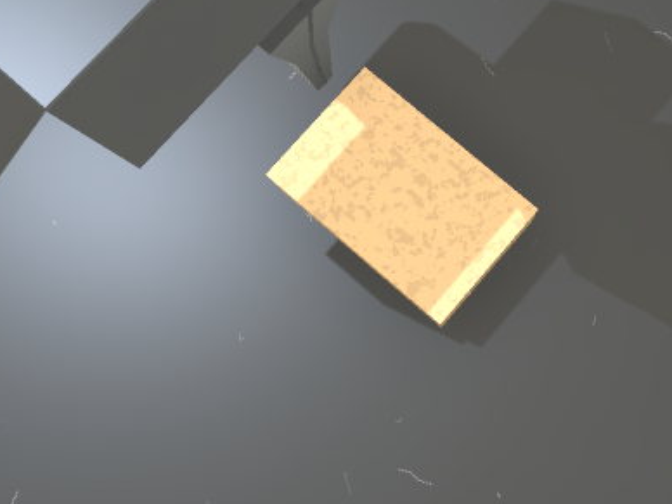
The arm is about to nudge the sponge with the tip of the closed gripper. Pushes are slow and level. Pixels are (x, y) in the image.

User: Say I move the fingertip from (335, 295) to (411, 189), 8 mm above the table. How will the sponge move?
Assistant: It slides along with almost no turn.
